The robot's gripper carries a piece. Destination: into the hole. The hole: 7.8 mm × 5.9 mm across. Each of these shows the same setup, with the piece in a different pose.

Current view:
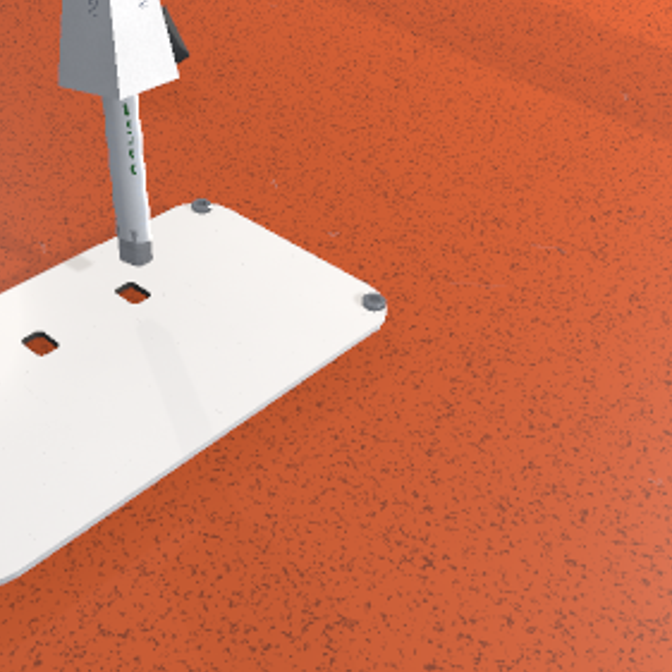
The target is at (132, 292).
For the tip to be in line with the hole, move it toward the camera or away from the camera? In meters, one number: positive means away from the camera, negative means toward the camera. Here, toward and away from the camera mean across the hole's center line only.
0.0009

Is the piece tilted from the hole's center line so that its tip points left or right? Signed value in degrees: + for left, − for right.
-5

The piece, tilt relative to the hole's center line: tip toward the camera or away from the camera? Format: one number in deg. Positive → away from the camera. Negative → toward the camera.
-9
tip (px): (136, 260)
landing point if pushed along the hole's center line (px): (136, 295)

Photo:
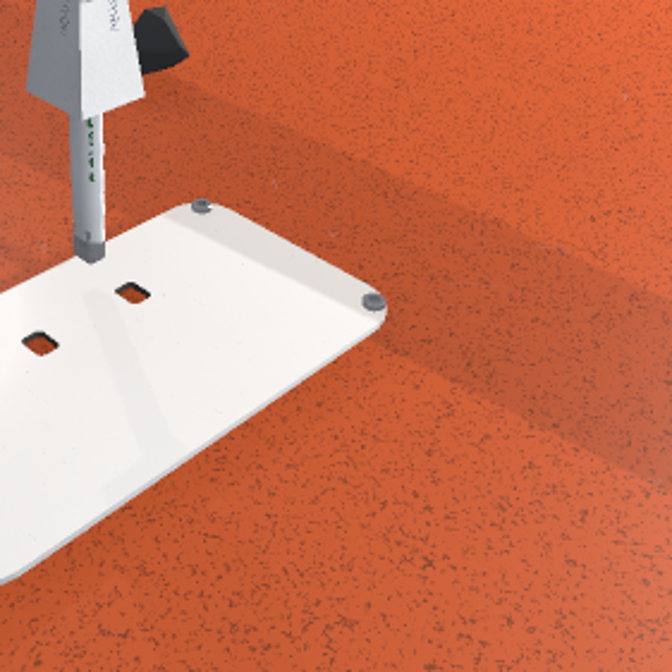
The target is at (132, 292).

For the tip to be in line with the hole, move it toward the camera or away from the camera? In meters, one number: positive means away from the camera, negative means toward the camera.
-0.0073

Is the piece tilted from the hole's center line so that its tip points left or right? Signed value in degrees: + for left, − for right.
1

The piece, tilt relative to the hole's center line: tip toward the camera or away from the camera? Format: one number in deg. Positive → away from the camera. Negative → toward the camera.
0
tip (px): (89, 255)
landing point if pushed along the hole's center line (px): (90, 276)

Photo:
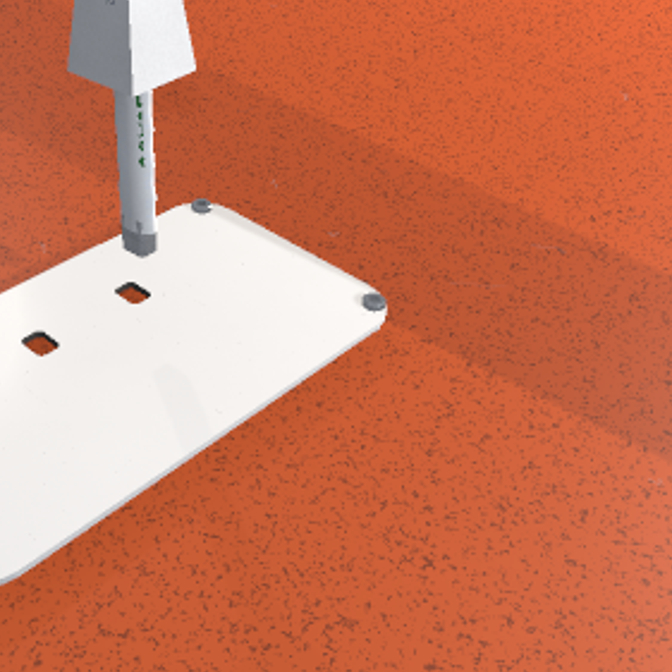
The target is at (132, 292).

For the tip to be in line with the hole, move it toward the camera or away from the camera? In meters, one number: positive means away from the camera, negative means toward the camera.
0.0068

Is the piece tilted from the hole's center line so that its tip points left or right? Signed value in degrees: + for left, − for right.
-2

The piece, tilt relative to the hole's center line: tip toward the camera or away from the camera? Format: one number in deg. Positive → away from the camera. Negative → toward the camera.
-2
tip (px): (139, 248)
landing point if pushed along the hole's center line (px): (140, 309)

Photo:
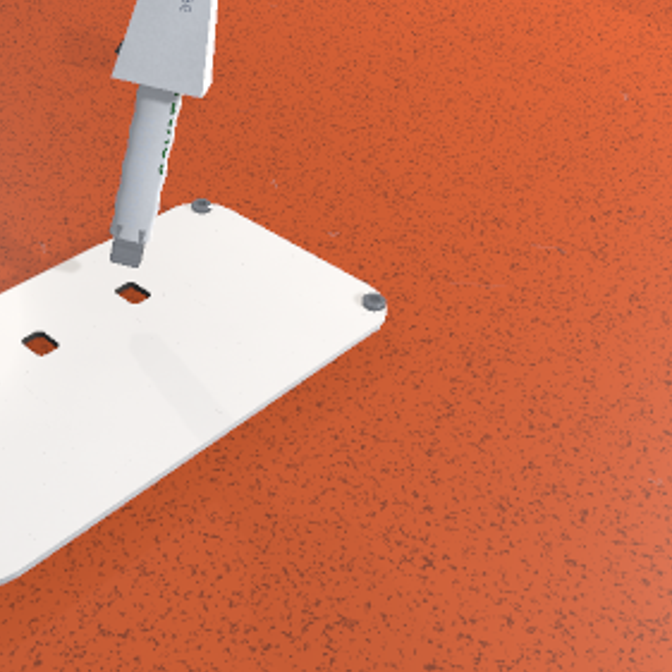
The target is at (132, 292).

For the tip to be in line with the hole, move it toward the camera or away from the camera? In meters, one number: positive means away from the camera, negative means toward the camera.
0.0034

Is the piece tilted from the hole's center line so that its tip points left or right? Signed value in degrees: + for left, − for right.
12

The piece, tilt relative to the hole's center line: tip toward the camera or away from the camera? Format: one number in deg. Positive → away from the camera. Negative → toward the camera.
-13
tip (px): (125, 261)
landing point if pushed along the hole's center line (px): (125, 301)

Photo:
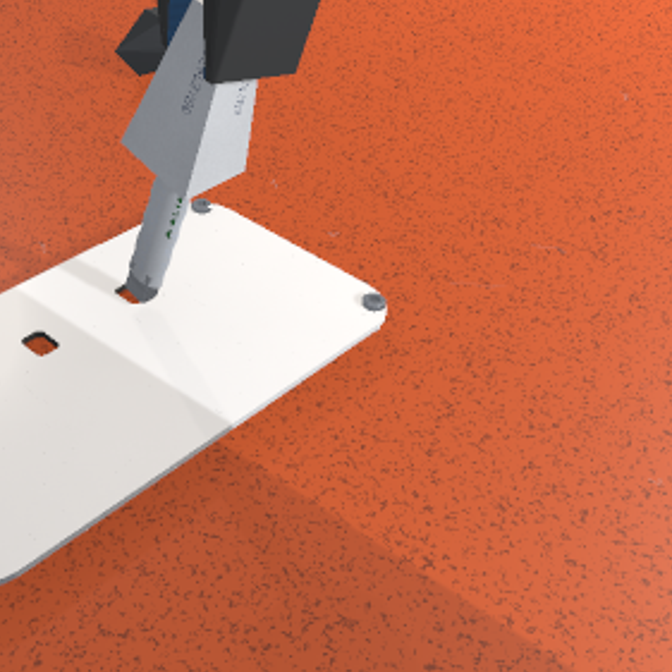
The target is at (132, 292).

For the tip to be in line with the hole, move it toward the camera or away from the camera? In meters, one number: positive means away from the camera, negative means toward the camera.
0.0039

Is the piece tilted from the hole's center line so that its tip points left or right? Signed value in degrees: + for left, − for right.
12

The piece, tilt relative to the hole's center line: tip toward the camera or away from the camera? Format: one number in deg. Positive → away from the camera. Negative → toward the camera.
12
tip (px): (140, 290)
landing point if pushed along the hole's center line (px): (140, 302)

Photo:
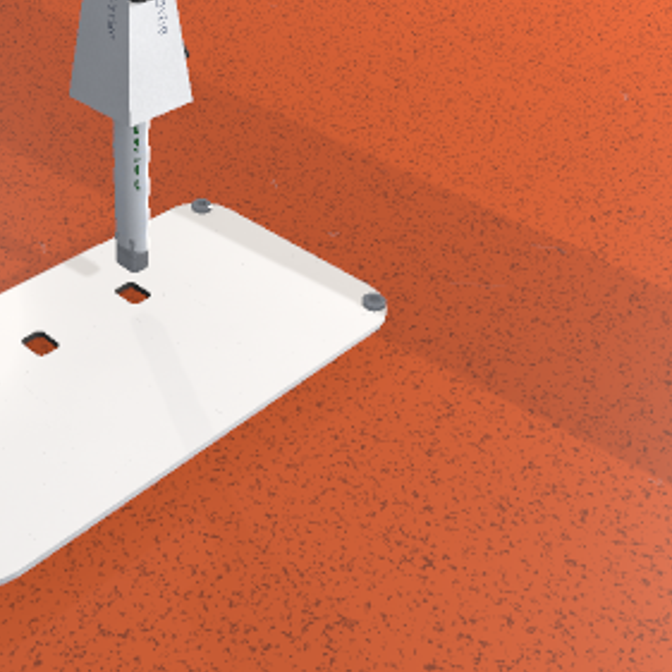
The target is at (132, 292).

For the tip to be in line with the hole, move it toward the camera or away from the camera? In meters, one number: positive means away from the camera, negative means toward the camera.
0.0000

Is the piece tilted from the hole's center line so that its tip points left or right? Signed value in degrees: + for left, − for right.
0

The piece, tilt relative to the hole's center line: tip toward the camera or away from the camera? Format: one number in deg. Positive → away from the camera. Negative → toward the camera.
0
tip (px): (132, 263)
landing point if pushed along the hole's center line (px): (132, 292)

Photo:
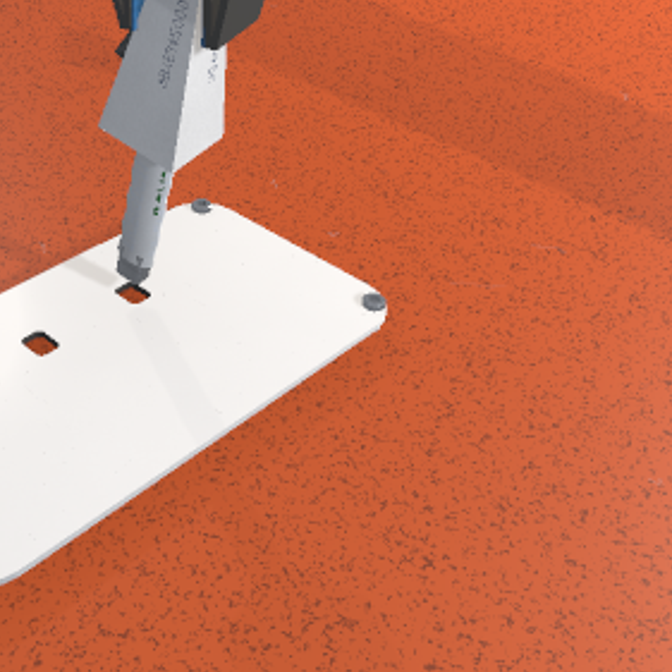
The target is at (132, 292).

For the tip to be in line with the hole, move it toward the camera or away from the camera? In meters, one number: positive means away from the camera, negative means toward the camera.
0.0002

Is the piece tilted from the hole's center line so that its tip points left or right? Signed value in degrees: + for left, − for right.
8

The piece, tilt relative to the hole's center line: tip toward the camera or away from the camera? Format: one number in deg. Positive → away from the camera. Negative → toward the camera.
10
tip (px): (132, 273)
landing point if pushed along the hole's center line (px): (132, 293)

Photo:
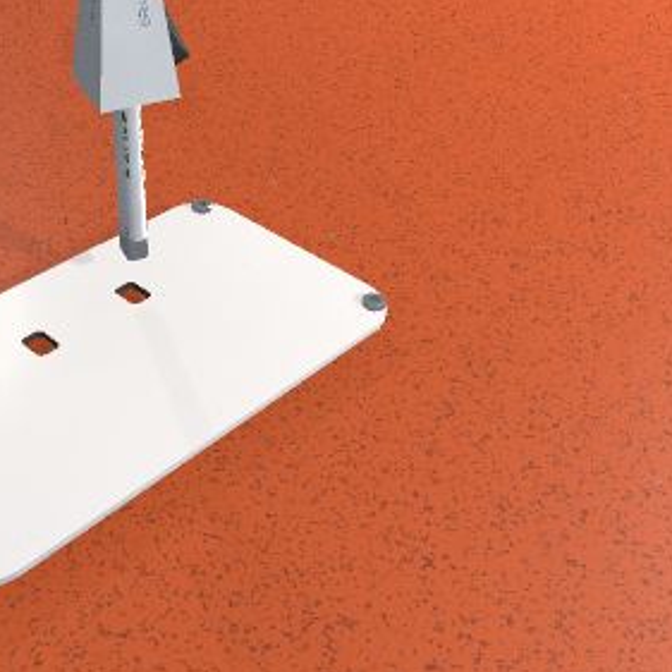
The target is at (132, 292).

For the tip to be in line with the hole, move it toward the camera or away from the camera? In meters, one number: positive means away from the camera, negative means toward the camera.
-0.0034

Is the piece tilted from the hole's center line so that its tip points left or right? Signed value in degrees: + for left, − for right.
-2

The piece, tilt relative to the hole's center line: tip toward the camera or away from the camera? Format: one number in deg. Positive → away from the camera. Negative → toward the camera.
0
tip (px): (134, 252)
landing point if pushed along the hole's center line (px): (134, 284)
